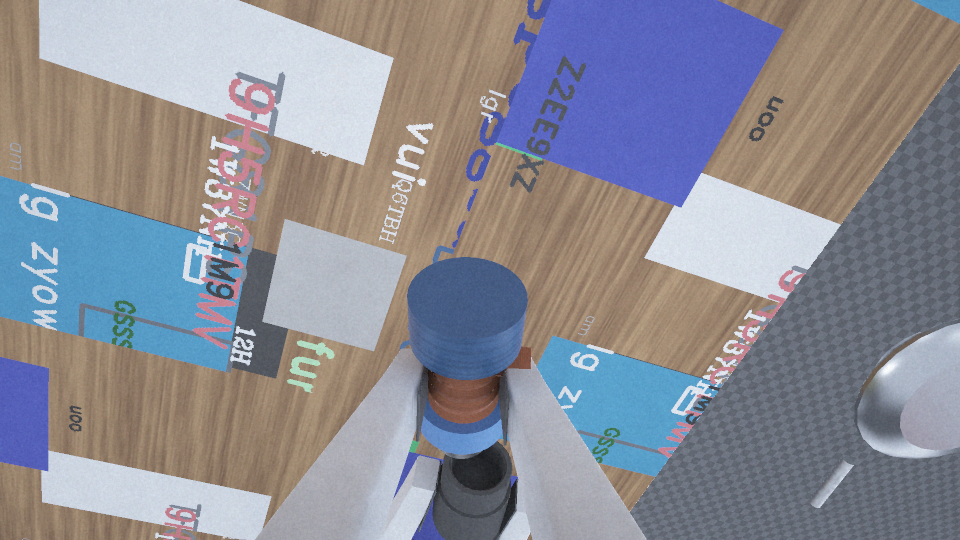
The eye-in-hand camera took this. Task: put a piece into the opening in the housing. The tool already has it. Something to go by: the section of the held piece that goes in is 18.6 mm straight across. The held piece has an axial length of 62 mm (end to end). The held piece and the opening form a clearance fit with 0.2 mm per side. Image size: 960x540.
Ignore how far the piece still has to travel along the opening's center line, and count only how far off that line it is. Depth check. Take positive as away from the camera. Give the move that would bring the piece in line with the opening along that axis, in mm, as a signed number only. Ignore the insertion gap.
+2.3

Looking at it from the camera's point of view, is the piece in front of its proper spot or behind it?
front

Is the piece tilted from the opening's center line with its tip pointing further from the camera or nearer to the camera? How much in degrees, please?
1° further

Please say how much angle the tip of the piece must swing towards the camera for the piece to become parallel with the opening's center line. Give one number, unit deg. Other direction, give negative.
1
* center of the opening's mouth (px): (478, 463)
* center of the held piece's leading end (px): (461, 434)
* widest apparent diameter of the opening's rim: 54 px
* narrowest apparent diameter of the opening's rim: 48 px
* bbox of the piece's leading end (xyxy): [434, 411, 488, 458]
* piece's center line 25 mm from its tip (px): (463, 386)
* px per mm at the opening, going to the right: 2.9
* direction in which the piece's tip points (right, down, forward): [-0.04, 0.77, 0.64]
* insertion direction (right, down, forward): [-0.11, 0.77, 0.63]
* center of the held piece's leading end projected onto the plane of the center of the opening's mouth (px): (456, 465)
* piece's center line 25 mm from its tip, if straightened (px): (469, 385)
